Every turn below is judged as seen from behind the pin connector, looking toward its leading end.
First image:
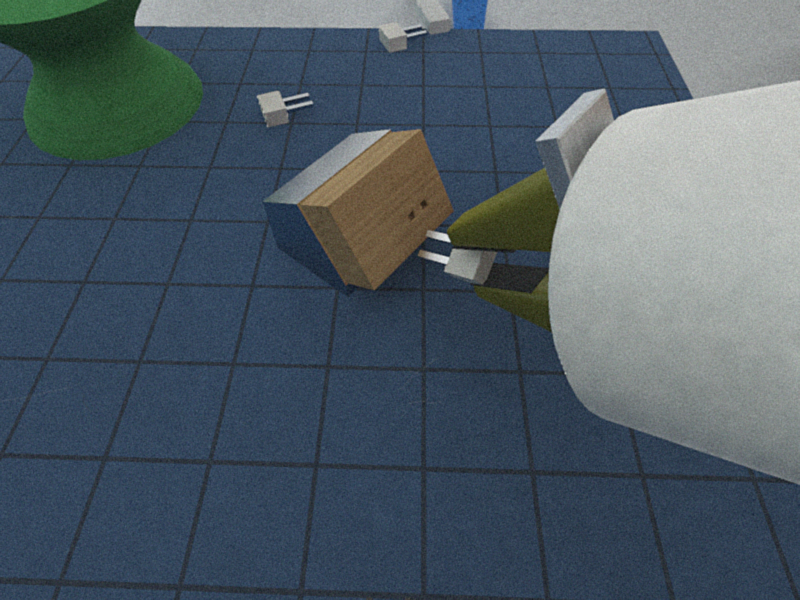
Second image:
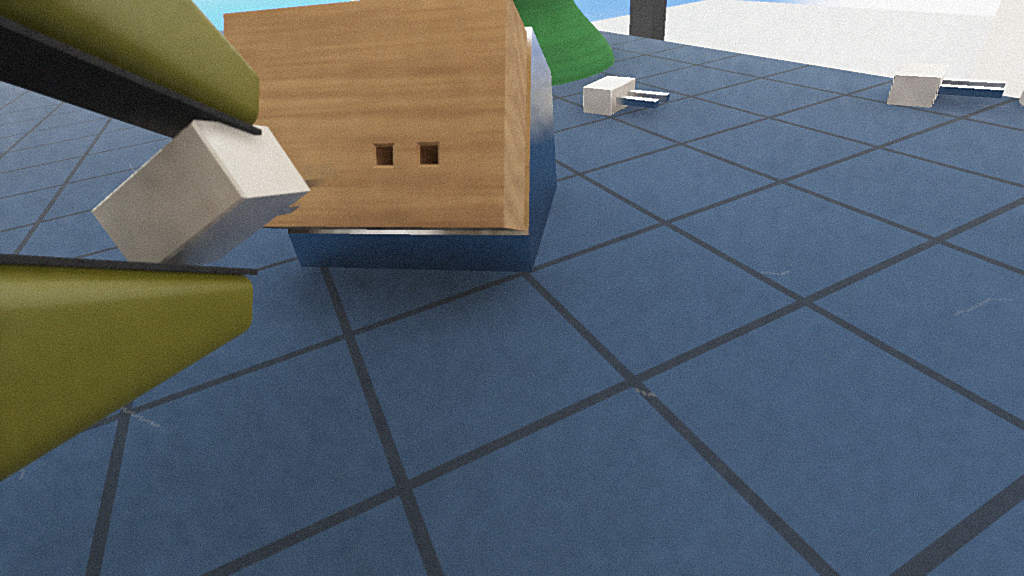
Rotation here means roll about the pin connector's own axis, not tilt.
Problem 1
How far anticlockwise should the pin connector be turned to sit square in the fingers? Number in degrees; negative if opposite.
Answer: -32
